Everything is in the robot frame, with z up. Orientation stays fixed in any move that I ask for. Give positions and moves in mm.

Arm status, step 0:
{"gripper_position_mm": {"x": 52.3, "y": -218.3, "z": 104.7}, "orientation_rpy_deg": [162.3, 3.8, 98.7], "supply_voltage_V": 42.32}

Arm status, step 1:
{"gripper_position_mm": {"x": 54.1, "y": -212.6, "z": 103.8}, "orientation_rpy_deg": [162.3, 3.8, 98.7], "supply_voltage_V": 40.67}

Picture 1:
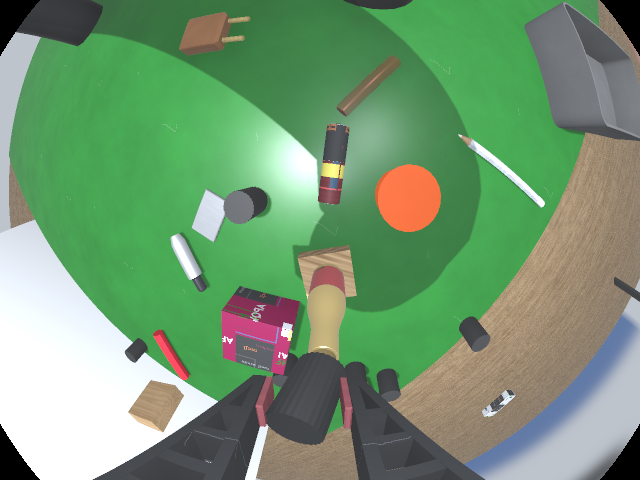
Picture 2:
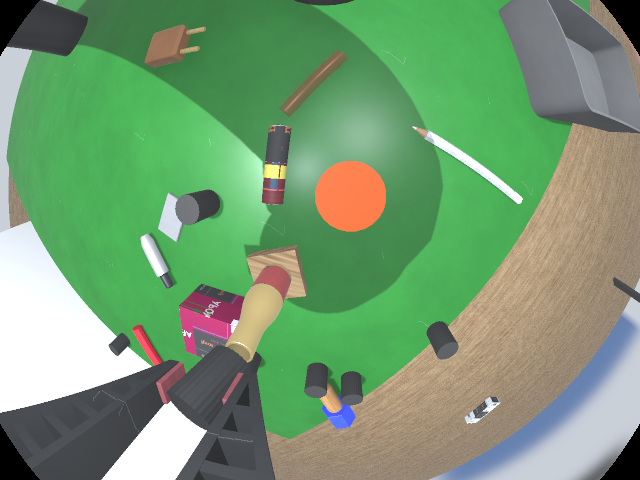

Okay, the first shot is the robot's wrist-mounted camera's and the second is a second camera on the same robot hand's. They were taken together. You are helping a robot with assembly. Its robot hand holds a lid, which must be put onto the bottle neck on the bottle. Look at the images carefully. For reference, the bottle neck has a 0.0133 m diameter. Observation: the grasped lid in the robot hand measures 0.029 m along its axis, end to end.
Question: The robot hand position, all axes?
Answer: {"x": 54.1, "y": -212.6, "z": 103.8}
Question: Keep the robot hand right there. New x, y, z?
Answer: {"x": 54.1, "y": -212.6, "z": 103.8}
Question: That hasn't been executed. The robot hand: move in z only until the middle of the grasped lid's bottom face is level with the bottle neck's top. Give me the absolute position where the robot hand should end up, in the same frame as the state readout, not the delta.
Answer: {"x": 54.1, "y": -212.6, "z": 96.5}
